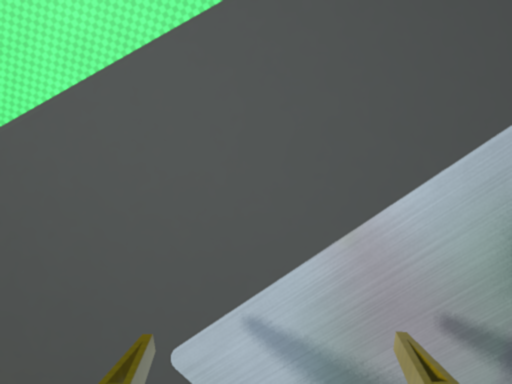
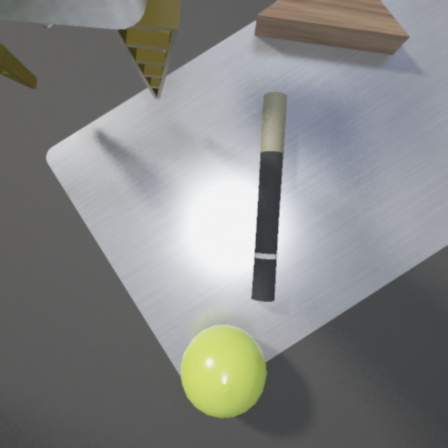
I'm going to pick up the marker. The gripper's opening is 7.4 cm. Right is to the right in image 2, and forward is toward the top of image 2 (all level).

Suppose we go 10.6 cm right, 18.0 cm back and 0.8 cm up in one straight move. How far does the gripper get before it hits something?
About 19.1 cm
